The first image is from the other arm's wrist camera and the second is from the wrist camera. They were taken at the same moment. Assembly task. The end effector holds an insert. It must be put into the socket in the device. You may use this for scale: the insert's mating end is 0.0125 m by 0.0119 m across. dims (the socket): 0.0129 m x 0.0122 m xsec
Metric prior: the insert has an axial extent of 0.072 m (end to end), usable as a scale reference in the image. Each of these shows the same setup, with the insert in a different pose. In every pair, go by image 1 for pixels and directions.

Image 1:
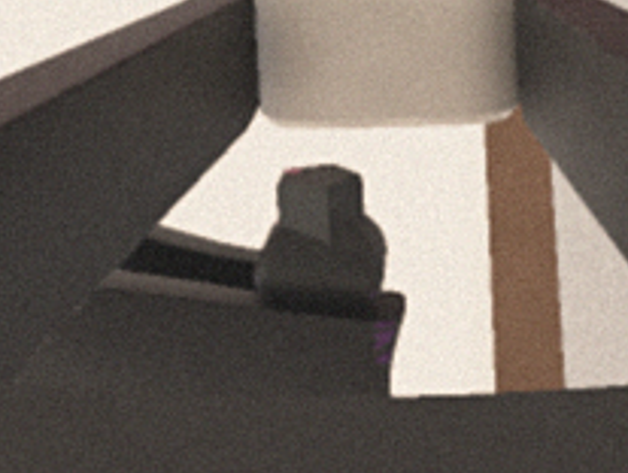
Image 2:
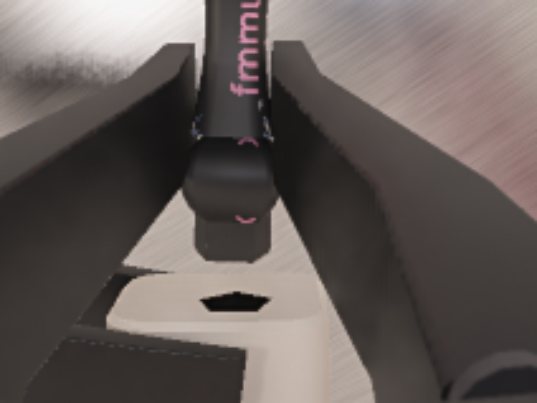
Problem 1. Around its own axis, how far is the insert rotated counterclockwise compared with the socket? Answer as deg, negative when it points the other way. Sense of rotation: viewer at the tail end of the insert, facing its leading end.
-1
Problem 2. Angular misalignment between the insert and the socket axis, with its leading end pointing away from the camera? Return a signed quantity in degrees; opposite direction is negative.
-3
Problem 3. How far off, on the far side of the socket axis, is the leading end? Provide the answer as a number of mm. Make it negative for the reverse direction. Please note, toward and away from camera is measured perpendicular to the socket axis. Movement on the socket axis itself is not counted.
0.9
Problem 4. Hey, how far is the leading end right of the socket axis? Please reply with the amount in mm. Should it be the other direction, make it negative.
-7.2
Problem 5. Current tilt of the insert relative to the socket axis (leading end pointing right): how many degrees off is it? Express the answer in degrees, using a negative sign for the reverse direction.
-1
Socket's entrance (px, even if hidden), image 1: [364, 101]

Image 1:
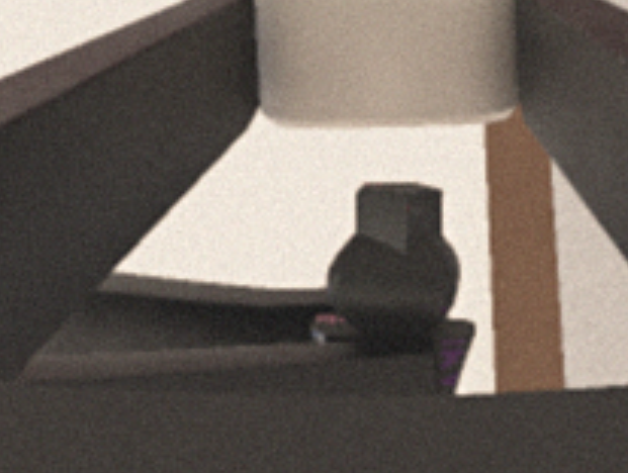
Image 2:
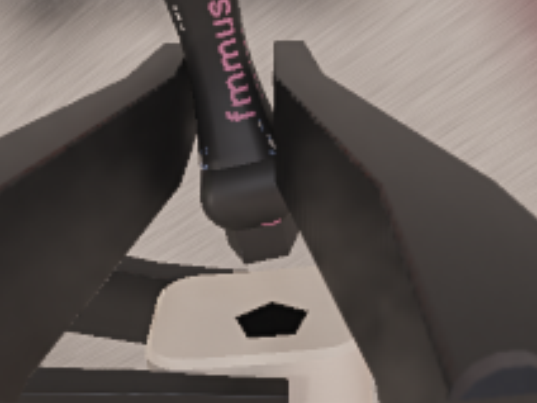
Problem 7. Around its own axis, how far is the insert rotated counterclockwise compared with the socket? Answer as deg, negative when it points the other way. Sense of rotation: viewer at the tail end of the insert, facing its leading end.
3
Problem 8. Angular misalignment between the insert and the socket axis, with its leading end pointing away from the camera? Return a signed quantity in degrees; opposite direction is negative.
6
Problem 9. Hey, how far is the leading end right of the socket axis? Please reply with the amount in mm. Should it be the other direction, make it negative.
4.0
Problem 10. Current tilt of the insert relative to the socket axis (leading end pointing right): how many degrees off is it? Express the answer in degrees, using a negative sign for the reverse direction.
4
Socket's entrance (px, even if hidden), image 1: [364, 101]

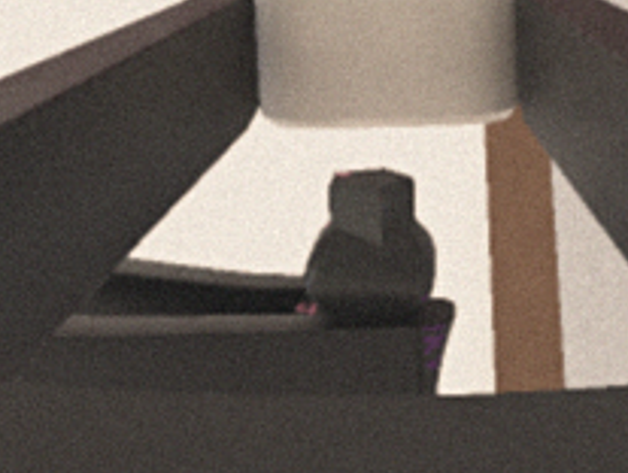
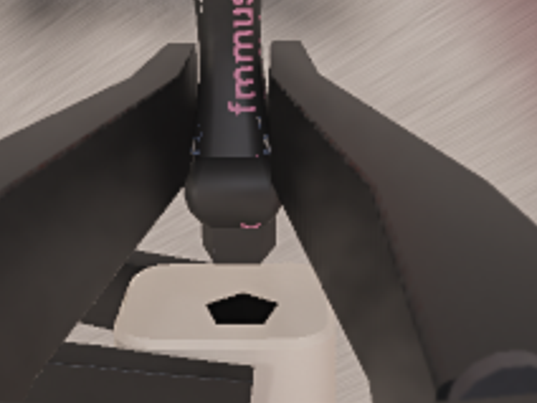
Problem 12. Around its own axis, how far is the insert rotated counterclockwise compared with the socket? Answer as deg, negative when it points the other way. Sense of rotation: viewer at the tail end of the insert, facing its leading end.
0
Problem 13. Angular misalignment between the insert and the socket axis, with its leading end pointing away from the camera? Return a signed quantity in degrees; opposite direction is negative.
0
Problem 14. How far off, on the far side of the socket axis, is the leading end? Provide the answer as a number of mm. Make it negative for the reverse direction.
0.0
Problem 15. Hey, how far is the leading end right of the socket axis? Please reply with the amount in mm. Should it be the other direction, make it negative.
0.0
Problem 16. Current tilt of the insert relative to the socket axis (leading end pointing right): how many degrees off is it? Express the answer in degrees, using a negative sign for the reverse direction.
0
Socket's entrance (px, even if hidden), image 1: [364, 101]

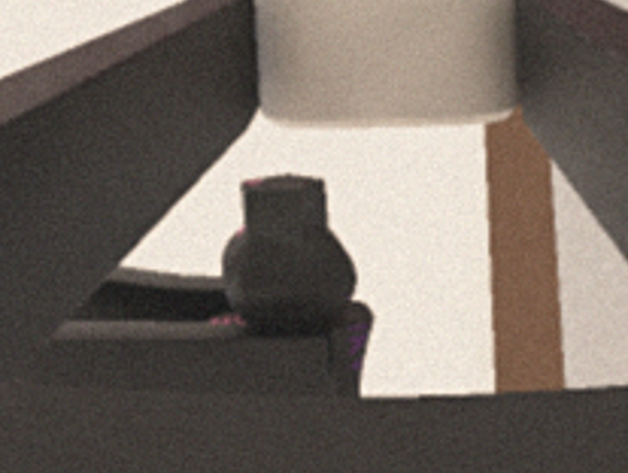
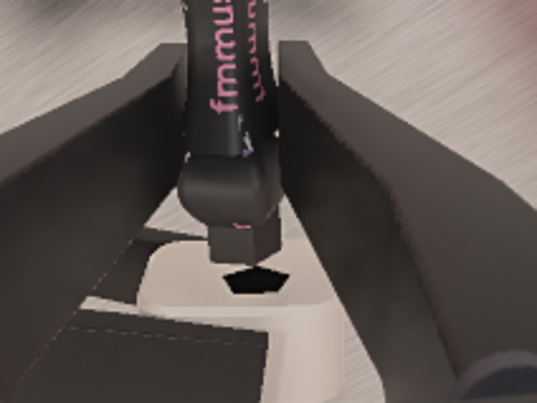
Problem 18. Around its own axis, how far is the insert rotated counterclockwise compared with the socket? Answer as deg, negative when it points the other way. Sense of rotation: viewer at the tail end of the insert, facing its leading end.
-16
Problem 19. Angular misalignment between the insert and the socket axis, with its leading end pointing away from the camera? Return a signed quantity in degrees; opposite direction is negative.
2
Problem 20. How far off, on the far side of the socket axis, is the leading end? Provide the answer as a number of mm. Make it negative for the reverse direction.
0.0
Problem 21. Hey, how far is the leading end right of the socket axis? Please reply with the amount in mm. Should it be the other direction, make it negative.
-12.4
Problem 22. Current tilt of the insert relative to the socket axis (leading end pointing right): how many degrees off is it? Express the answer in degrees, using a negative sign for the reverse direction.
-1
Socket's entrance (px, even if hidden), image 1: [364, 101]

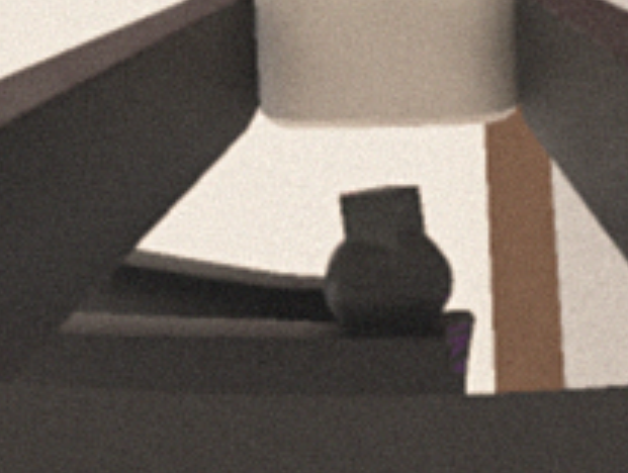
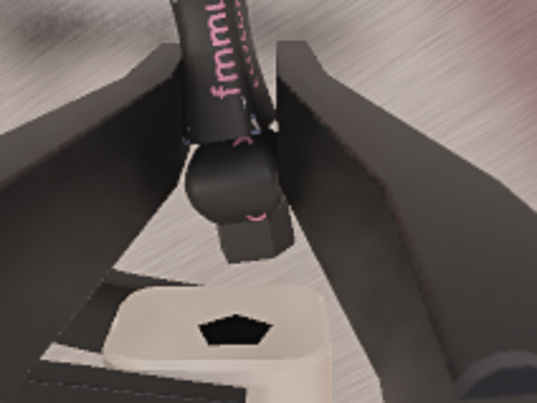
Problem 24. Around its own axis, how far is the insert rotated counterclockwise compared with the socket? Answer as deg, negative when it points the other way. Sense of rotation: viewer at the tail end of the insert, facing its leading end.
-7
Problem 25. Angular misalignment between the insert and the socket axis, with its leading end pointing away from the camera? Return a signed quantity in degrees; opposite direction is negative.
9
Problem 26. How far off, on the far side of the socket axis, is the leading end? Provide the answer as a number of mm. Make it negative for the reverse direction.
4.1
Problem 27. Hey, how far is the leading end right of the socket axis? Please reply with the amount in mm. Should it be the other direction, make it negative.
0.9
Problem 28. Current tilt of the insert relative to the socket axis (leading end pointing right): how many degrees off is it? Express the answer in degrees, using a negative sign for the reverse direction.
-5
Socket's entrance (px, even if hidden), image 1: [364, 101]

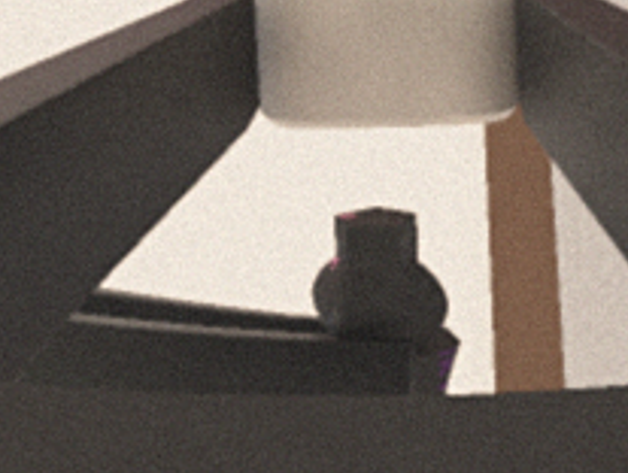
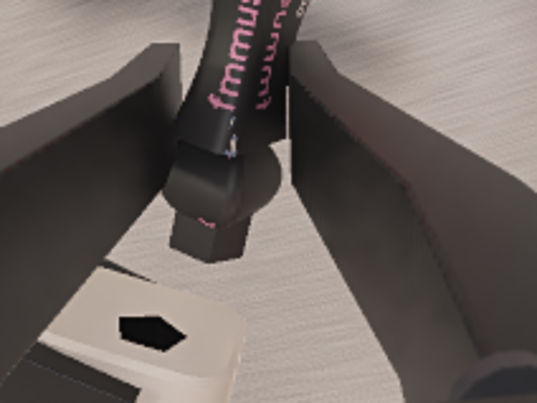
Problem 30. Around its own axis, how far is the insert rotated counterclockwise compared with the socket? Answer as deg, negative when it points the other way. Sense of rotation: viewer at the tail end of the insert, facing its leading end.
-19
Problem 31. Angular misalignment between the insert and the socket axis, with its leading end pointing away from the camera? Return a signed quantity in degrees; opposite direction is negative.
0
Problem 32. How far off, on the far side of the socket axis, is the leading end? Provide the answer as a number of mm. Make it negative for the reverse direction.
5.8
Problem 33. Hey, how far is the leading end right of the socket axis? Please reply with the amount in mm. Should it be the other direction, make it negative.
0.7
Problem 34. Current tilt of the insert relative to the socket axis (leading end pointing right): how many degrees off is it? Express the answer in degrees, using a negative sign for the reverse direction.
0
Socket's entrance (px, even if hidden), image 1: [364, 101]
